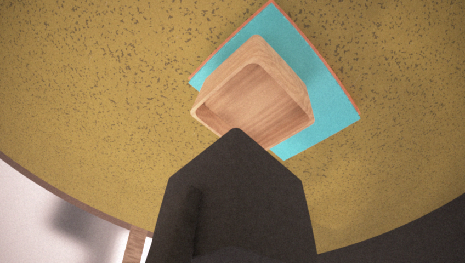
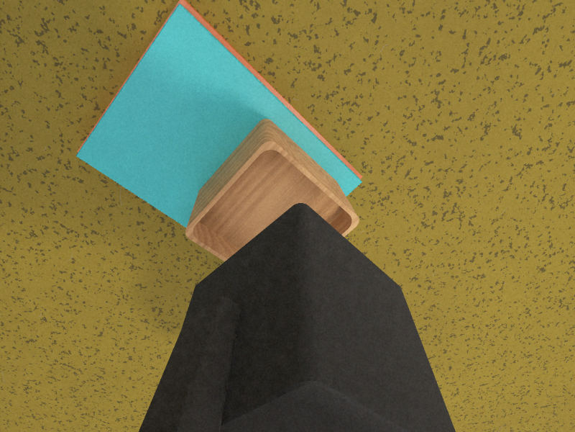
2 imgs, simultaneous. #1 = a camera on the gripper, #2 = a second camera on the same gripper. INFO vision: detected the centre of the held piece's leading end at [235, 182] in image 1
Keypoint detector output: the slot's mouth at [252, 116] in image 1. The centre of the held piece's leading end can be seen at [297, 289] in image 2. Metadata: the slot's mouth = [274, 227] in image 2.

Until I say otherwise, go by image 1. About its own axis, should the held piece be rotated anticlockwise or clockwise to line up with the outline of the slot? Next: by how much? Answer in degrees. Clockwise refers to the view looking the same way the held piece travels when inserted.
1 degree anticlockwise
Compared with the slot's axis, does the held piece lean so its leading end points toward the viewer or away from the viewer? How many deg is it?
6 degrees away
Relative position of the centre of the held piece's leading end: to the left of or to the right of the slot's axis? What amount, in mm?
3.7 mm left
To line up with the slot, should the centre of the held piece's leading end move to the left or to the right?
right
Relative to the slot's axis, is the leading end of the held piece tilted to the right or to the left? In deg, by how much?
6 degrees left
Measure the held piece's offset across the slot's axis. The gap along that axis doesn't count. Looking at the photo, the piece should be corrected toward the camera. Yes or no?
Yes
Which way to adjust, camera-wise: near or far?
Near.
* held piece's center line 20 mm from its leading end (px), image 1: [233, 228]
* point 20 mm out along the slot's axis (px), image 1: [249, 146]
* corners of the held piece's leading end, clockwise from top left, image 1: [166, 179], [236, 124], [303, 182], [234, 217]
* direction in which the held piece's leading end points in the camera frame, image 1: [0.03, -0.61, 0.79]
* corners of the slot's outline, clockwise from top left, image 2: [269, 143], [356, 221], [277, 291], [187, 233]
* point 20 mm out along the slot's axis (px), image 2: [278, 261]
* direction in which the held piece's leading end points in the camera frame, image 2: [0.00, -0.57, 0.82]
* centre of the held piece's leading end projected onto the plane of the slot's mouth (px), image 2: [284, 218]
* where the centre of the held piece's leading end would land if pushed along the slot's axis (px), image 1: [243, 121]
